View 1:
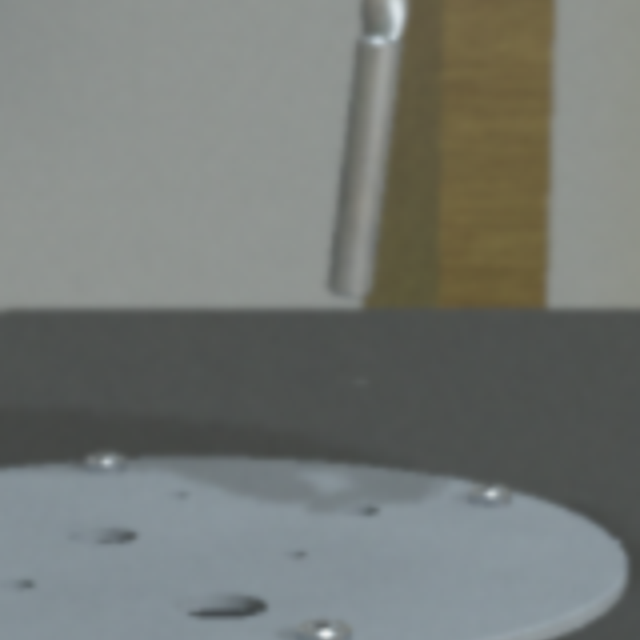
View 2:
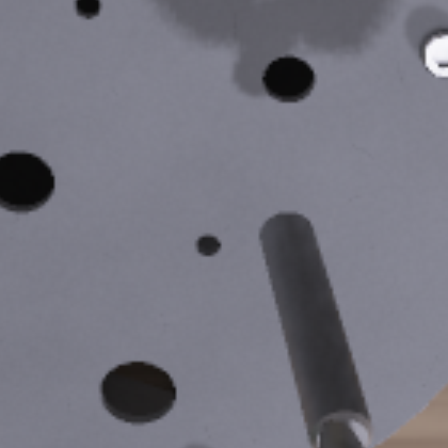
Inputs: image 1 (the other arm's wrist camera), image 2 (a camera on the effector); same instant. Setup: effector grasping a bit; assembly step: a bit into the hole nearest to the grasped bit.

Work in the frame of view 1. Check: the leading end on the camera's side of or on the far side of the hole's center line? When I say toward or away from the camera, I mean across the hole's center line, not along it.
Camera's side

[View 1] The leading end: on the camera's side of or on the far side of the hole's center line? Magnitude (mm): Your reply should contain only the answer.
6.4 mm to the camera's side

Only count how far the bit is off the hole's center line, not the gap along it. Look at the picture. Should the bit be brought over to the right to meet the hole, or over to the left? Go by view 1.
right

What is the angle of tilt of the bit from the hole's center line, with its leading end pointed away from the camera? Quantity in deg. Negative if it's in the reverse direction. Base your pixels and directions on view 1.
5

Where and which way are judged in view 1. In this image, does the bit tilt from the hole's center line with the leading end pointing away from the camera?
Yes

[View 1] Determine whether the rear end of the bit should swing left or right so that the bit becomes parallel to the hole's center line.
Left

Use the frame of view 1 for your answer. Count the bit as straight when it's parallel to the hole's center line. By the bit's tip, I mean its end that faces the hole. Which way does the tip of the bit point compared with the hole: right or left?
Left

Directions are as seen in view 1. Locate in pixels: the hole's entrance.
(356, 510)

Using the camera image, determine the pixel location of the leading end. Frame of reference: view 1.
(347, 293)

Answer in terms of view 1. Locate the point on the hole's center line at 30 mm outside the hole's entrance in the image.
(358, 304)

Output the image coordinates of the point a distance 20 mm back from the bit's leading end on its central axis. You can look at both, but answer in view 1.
(365, 152)

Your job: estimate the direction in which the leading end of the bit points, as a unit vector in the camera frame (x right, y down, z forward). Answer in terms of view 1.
[-0.10, 0.96, 0.25]

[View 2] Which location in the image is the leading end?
(285, 231)

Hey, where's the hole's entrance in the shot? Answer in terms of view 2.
(289, 79)

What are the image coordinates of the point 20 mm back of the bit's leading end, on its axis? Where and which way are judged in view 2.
(315, 337)

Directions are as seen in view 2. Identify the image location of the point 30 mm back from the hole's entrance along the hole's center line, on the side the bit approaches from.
(305, 175)

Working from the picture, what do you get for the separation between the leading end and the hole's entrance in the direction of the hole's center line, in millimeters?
32.4

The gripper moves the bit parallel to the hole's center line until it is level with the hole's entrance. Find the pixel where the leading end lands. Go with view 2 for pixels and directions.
(271, 121)

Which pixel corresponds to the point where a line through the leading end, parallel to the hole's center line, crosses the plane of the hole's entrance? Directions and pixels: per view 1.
(345, 520)

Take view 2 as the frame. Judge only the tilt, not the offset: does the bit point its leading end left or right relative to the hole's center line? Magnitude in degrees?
5° left
